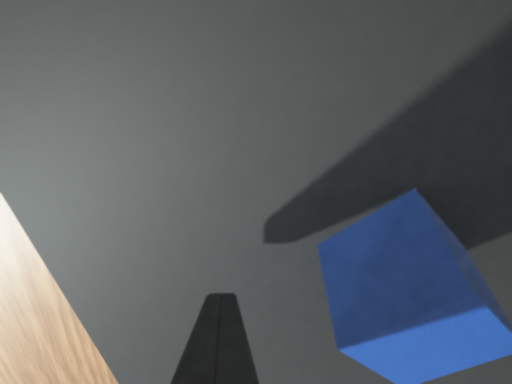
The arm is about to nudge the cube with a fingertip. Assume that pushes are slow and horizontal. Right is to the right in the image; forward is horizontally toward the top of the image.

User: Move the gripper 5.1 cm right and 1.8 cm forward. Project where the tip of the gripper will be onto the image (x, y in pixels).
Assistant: (411, 260)

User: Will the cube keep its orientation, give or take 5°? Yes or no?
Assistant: No

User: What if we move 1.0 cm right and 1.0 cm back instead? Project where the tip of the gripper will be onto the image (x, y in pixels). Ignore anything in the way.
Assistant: (256, 318)
